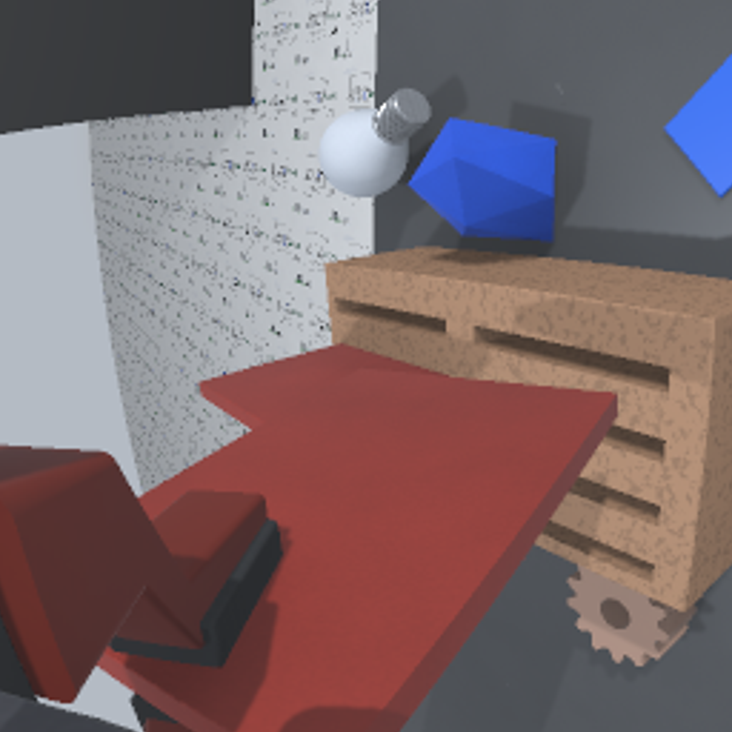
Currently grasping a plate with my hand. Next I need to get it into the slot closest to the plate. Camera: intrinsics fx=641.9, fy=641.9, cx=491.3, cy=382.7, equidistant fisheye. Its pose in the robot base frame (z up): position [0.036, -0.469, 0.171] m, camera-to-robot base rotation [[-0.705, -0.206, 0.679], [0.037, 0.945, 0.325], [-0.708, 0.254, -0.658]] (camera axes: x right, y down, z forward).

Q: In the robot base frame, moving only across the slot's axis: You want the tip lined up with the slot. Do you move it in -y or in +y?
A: -y

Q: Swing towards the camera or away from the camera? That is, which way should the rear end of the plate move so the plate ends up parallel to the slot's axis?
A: away

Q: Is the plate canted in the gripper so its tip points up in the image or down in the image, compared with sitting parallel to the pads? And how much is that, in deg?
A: up, 5 deg

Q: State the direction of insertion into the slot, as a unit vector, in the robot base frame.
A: [0.00, 0.00, -1.00]

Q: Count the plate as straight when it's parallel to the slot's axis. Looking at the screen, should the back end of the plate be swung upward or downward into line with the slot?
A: upward

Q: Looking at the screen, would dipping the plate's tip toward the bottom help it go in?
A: Yes

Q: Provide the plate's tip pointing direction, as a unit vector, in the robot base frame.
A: [0.35, -0.03, -0.94]

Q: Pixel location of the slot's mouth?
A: [559, 354]

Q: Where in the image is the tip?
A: [478, 390]

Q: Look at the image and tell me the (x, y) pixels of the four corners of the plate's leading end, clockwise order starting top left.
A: [361, 367], [617, 392], [617, 416], [364, 388]

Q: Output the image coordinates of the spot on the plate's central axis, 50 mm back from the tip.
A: [346, 496]

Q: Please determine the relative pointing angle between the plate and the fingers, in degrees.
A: 25 deg

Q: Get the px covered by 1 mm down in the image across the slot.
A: 3.9

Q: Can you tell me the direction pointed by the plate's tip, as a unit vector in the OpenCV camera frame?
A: [0.42, -0.34, 0.84]

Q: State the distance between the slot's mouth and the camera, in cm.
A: 16.5 cm

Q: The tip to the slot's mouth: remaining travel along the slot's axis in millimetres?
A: 29.4 mm

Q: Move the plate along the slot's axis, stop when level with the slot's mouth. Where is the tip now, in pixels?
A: [561, 360]
